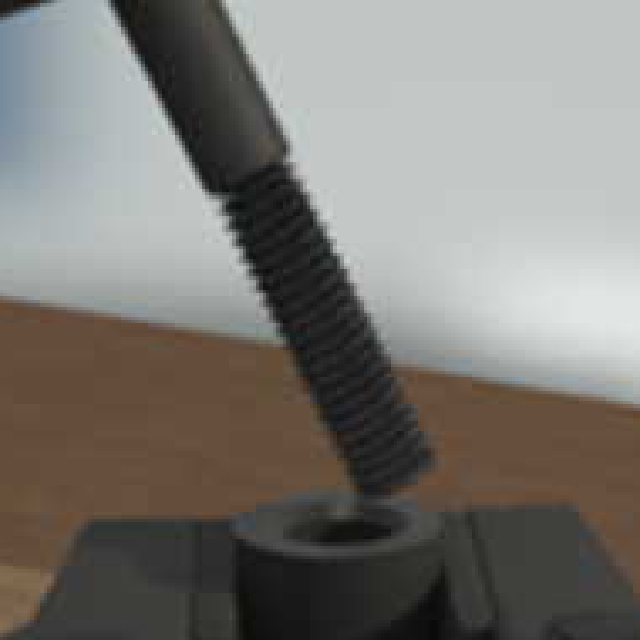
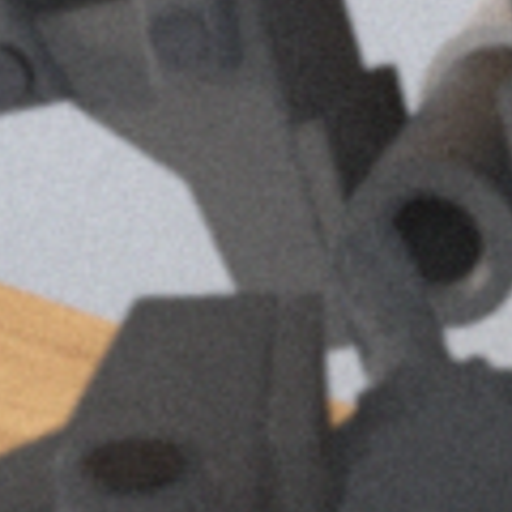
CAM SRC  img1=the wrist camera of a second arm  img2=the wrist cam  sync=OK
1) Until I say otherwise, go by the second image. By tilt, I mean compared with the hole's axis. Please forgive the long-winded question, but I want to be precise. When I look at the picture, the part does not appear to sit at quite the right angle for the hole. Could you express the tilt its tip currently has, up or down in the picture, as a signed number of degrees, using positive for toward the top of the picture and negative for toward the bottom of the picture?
-4°
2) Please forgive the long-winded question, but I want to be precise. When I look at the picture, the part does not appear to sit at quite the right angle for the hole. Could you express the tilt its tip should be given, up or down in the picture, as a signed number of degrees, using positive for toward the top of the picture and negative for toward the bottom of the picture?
+4°
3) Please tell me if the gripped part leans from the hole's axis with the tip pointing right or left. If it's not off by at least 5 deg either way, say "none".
left
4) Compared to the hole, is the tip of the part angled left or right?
Left.
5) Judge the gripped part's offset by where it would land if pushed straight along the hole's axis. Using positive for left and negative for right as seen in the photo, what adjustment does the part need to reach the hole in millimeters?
-4.1 mm
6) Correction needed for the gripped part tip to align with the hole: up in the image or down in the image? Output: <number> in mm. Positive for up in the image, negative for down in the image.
-0.1
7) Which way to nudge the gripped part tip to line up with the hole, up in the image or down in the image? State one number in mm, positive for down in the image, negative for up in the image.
0.1
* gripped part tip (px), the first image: (398, 479)
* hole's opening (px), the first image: (338, 522)
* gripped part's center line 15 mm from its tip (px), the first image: (291, 260)
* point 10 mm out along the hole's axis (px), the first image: (333, 369)
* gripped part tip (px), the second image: (367, 259)
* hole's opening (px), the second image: (432, 246)
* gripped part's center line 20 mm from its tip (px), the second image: (408, 366)
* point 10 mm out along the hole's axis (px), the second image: (396, 305)
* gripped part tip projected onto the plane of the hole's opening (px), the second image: (379, 241)
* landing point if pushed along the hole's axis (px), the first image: (399, 526)
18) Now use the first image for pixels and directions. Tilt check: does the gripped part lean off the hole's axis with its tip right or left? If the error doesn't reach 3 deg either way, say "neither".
right
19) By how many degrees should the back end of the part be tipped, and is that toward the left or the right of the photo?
25°, toward the right.
